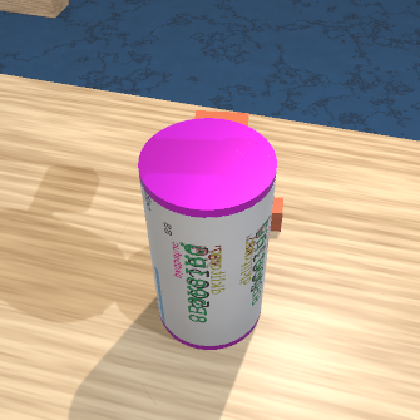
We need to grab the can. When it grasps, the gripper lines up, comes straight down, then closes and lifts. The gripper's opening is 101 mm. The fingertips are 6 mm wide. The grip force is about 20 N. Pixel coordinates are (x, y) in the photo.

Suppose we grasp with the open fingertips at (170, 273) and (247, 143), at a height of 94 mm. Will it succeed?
Yes.
